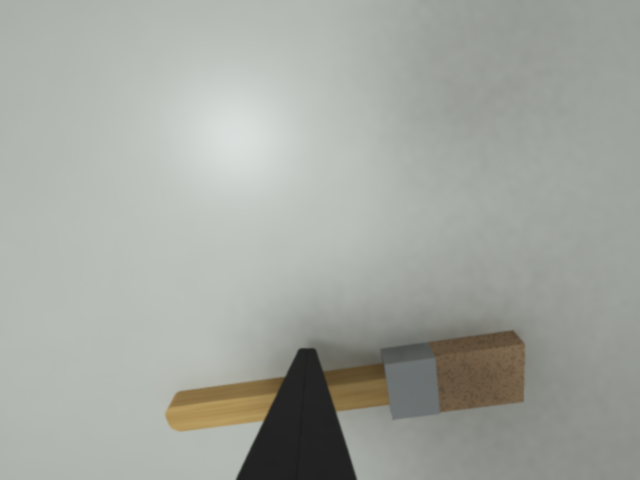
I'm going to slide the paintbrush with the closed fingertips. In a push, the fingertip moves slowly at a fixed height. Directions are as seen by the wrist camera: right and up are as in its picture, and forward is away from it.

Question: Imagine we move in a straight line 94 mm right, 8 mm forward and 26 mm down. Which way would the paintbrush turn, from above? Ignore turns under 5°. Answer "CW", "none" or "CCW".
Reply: CW
